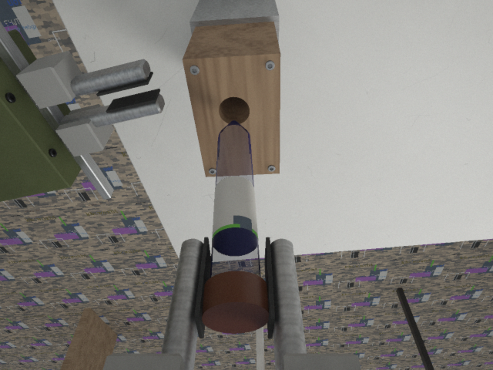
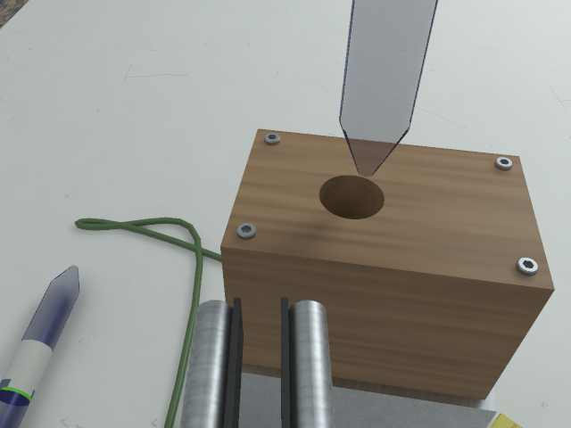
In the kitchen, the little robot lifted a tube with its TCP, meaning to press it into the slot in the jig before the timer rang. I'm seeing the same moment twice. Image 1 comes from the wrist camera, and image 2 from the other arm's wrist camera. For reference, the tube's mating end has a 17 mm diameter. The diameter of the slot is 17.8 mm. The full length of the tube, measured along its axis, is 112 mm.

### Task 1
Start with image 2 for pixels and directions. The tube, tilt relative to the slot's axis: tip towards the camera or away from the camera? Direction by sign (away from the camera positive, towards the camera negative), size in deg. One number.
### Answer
-2

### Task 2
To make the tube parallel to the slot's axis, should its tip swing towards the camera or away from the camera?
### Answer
Away
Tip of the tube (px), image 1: (234, 123)
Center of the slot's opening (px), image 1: (234, 111)
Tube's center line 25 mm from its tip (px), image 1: (234, 150)
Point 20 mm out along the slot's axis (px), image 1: (233, 130)
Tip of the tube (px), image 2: (365, 171)
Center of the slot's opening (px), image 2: (351, 196)
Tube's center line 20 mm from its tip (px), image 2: (377, 104)
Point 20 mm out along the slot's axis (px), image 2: (360, 136)
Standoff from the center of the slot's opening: 9.1 mm
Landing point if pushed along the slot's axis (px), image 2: (361, 197)
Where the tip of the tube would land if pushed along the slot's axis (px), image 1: (234, 115)
